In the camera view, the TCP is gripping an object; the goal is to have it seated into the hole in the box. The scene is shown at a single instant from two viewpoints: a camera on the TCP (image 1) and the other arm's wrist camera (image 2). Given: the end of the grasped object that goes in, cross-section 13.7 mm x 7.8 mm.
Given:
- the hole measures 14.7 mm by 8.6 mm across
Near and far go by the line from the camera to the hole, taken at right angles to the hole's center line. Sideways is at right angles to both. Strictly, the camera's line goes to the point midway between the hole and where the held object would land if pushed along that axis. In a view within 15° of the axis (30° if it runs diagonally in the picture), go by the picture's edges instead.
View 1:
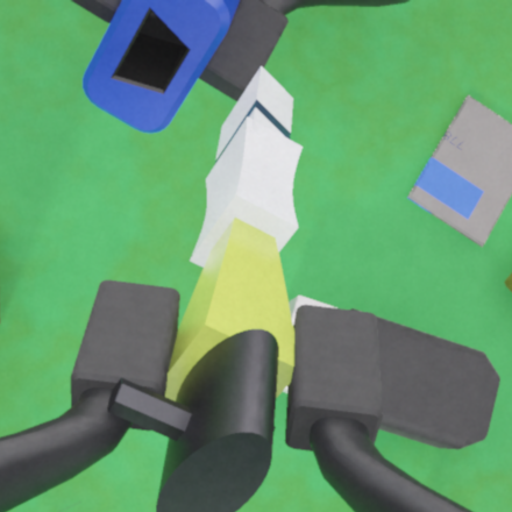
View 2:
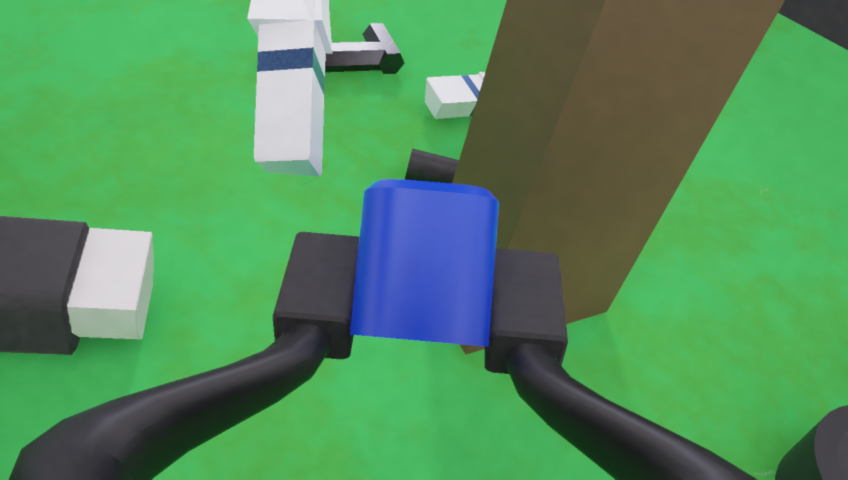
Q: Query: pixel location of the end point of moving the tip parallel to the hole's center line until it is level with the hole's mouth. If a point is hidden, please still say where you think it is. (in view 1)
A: [262, 99]
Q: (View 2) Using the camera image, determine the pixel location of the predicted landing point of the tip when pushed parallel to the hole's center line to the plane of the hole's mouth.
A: [286, 184]
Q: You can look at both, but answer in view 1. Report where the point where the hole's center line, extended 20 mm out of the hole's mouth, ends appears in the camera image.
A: [124, 113]
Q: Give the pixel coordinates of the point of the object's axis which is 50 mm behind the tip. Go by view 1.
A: [237, 288]
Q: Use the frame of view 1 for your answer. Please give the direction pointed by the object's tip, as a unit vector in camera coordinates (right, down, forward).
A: [0.08, -0.63, 0.77]
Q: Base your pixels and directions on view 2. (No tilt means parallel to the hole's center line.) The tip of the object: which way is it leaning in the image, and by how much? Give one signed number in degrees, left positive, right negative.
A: -4°
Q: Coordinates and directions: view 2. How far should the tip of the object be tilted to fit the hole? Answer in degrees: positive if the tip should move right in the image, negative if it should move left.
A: -4°
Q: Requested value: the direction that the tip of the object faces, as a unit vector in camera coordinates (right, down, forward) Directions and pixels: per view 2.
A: [-0.02, 1.00, -0.09]
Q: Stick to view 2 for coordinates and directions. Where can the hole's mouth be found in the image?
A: [428, 201]
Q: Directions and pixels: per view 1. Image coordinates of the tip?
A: [260, 105]
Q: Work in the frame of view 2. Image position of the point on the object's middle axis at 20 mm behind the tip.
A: [292, 29]
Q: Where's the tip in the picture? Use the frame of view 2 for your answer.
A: [288, 167]
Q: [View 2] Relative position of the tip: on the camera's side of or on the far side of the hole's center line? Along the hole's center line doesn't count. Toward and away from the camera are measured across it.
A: Camera's side
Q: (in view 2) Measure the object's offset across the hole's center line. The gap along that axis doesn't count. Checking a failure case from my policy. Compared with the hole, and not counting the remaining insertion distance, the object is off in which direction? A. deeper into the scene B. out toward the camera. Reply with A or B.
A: B
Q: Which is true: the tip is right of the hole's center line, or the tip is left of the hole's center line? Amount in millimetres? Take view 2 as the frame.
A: Left, 20 mm
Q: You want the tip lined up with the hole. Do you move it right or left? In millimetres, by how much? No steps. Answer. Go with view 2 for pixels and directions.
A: Right, 20 mm
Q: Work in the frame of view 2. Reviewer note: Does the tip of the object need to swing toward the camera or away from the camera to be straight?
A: The tip needs to swing 2° toward the camera.
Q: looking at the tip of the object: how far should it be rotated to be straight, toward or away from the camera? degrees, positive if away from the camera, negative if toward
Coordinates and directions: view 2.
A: -2°
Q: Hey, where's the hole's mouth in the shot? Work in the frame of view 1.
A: [153, 58]
